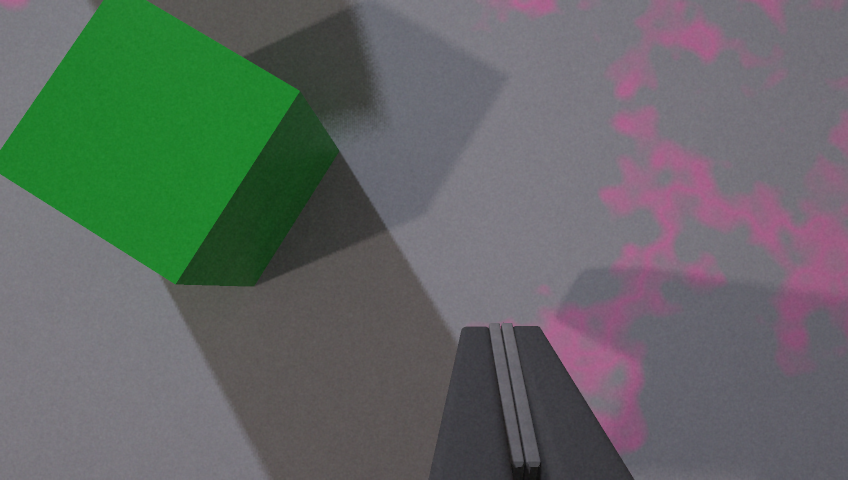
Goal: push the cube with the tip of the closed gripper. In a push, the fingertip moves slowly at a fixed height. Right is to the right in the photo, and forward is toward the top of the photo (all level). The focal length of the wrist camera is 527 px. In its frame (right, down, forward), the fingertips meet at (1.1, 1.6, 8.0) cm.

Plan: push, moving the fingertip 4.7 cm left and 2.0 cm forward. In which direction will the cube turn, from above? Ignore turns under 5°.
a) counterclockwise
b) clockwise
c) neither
b

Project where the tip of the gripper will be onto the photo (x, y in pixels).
(199, 215)

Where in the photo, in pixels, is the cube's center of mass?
(195, 157)

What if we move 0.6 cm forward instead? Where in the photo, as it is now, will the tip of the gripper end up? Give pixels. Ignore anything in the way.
(498, 306)

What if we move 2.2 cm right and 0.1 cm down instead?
(640, 344)
